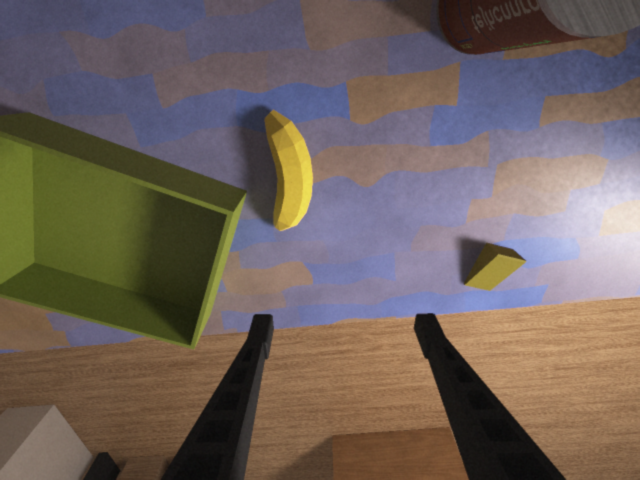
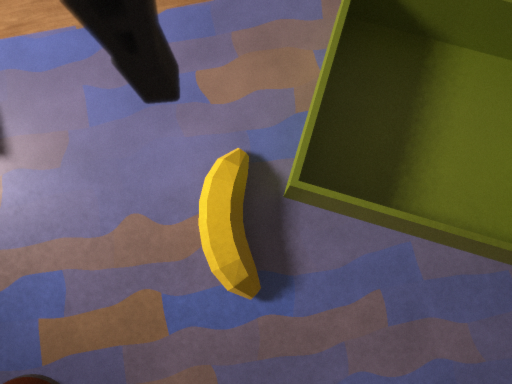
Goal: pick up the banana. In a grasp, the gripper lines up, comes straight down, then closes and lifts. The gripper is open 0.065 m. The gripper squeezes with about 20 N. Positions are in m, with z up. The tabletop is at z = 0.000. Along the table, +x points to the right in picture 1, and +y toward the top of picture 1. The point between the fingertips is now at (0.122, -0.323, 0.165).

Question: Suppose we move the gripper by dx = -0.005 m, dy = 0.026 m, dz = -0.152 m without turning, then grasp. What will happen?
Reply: A finger hits the banana on the way in.
